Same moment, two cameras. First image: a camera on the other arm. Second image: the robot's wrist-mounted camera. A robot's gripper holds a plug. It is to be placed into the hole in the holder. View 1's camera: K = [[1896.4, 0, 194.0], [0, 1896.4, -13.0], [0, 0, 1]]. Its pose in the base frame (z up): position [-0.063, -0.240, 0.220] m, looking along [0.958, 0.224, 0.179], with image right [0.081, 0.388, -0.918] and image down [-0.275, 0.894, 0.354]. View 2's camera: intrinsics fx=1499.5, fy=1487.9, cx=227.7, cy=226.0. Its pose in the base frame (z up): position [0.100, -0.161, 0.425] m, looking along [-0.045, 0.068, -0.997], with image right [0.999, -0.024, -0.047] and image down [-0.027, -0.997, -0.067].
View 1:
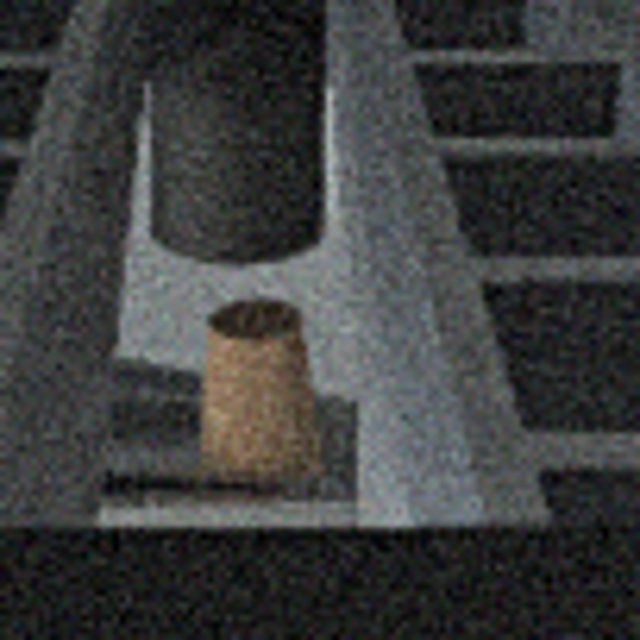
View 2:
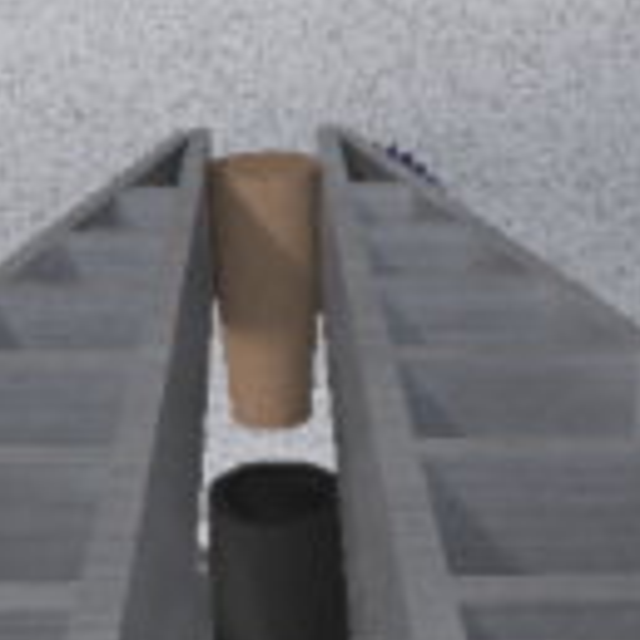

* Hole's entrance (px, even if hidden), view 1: x=237, y=229
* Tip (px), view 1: x=255, y=319
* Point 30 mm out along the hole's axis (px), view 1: x=240, y=520
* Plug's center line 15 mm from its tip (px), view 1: x=261, y=464
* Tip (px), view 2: x=272, y=414
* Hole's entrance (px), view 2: x=276, y=491
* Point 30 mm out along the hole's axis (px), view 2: x=268, y=239
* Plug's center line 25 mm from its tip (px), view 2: x=264, y=199
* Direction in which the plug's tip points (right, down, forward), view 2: [0.04, 0.96, 0.28]
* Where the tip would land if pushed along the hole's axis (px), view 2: x=274, y=485
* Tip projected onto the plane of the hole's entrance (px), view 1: x=254, y=231
